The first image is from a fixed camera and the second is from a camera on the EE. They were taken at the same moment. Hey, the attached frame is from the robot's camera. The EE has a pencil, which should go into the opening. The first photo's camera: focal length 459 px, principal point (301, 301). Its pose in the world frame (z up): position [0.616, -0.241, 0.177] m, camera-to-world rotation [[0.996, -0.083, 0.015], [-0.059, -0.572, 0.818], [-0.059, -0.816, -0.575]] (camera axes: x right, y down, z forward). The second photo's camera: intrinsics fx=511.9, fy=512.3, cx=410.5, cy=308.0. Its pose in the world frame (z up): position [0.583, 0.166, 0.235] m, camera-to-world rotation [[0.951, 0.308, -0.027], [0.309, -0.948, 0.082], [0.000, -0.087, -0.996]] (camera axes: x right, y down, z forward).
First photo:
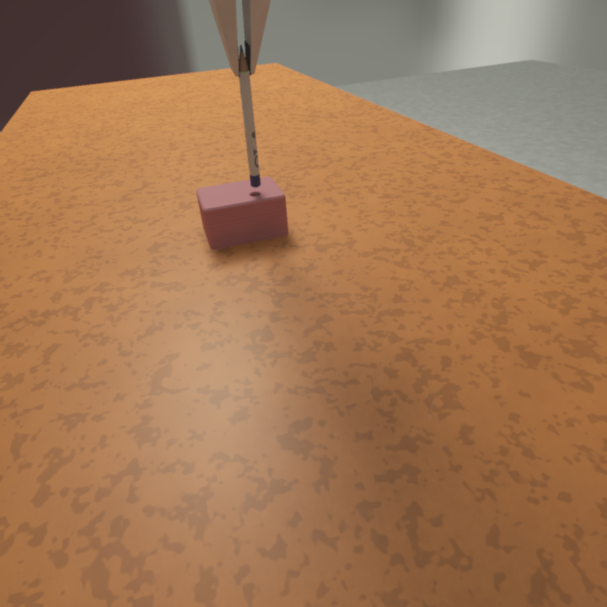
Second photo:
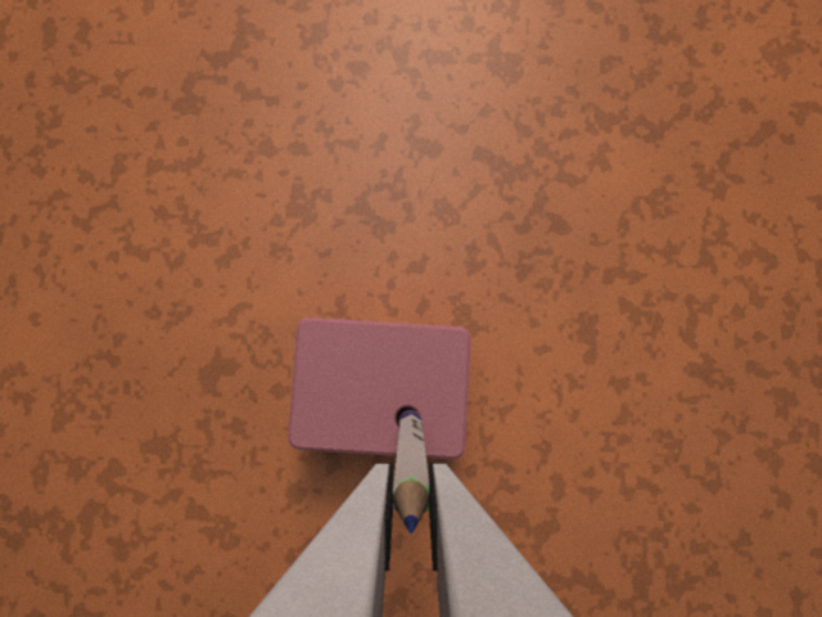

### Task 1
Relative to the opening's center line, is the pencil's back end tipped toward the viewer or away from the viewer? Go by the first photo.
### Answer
Toward
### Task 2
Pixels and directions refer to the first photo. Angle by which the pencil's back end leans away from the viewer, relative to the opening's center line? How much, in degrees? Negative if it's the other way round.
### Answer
-2.7
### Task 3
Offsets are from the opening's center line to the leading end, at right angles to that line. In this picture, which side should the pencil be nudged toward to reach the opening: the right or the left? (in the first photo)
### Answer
It should be nudged toward the left.
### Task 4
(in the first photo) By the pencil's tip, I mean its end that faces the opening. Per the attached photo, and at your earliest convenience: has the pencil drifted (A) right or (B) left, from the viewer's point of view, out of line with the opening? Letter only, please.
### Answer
A
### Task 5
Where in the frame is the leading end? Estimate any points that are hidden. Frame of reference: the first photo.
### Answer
(255, 185)
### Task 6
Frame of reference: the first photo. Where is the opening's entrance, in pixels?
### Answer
(255, 193)
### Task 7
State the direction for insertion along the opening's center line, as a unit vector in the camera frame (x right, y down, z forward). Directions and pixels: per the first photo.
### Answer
[0.06, 0.82, 0.57]
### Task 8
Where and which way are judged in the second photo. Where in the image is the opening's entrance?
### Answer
(407, 418)
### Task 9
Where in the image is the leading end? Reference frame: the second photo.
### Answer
(410, 421)
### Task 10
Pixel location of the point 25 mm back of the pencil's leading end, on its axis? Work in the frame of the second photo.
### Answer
(410, 434)
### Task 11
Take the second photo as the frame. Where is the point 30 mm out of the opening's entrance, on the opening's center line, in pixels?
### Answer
(406, 430)
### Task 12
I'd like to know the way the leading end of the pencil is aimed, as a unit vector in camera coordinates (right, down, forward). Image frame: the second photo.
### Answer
[0.00, 0.04, 1.00]
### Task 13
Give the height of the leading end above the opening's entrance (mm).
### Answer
6.9 mm
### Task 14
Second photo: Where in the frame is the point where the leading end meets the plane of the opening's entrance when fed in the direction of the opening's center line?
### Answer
(410, 418)
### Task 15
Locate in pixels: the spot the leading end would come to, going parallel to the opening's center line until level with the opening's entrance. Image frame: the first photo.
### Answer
(256, 193)
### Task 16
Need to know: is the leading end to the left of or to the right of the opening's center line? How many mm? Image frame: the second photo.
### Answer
Right, 1.4 mm
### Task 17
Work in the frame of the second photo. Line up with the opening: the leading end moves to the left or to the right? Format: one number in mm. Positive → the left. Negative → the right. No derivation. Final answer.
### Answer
1.4
